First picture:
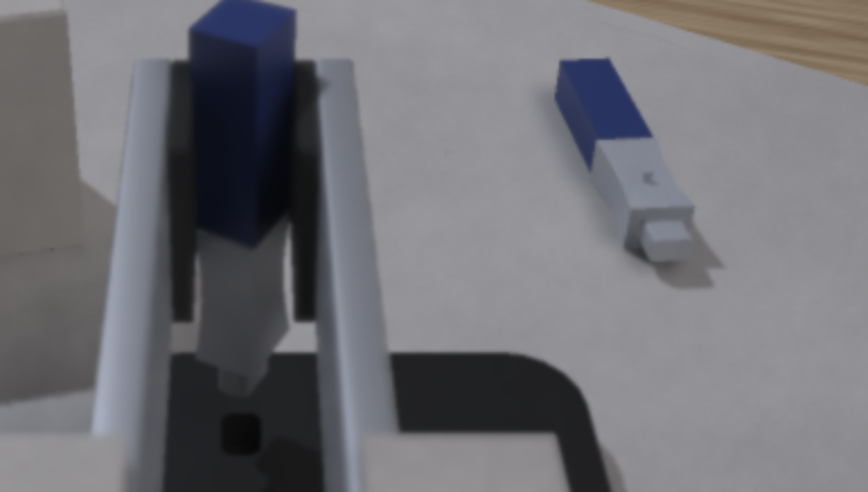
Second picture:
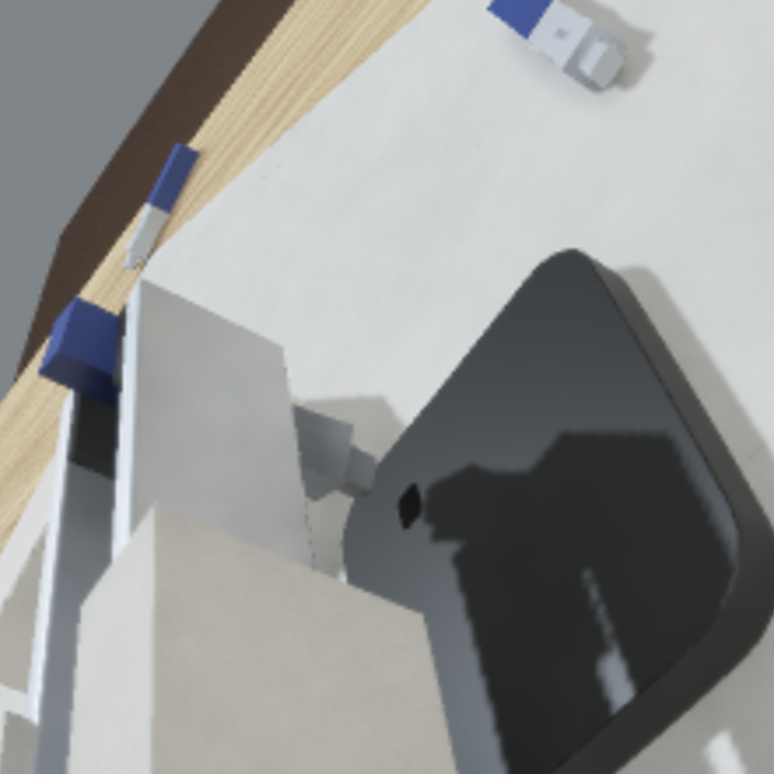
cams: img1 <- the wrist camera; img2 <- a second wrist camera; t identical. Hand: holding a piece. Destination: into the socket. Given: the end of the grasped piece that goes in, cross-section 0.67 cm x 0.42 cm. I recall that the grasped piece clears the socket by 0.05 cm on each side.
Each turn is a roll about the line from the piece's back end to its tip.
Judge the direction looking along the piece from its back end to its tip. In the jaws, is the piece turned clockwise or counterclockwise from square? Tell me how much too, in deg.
Clockwise, 28°

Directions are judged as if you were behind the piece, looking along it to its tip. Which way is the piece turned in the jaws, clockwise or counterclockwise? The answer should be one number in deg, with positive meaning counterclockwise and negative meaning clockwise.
-28

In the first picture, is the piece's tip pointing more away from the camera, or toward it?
Away
